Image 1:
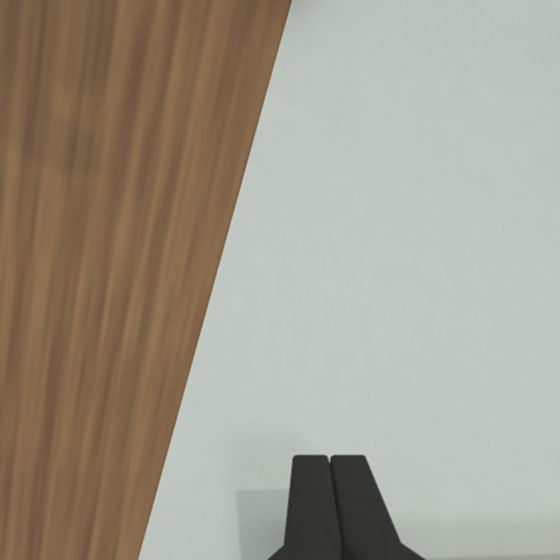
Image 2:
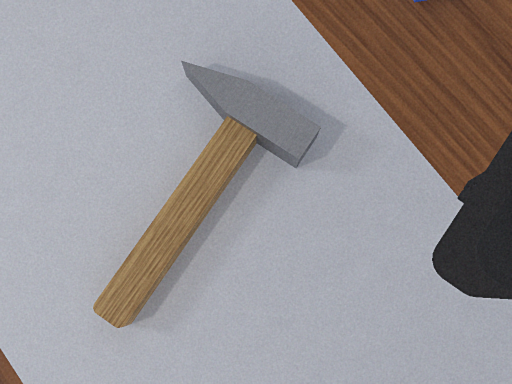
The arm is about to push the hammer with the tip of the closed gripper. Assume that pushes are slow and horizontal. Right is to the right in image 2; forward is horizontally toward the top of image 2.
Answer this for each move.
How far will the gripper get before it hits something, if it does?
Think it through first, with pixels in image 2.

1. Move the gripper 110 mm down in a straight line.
Path of the gripper's tip: [470, 194] to [413, 218]
Height above the table: 95 mm to -15 mm
After 97 mm, a finger hits the table at [412, 213].
Answer: About 97 mm
